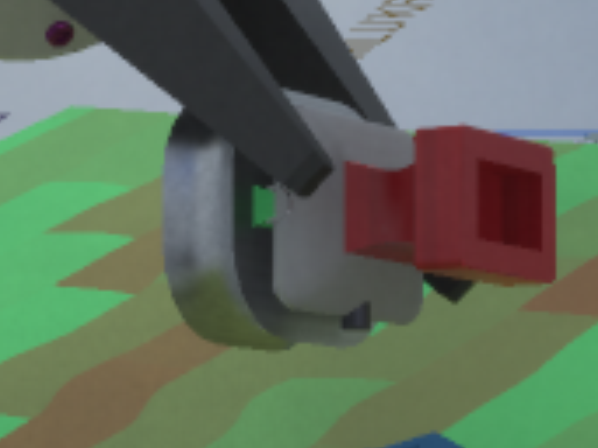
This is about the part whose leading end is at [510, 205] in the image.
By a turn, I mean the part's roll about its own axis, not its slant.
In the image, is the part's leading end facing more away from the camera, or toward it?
Toward
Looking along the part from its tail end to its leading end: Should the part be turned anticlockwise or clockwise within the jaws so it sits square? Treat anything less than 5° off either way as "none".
Anticlockwise
